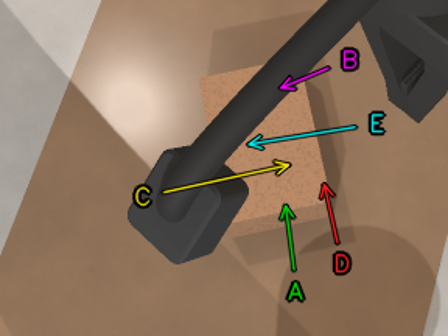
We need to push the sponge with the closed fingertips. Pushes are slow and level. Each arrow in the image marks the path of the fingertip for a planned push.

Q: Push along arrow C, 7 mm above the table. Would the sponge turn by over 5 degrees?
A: Yes.
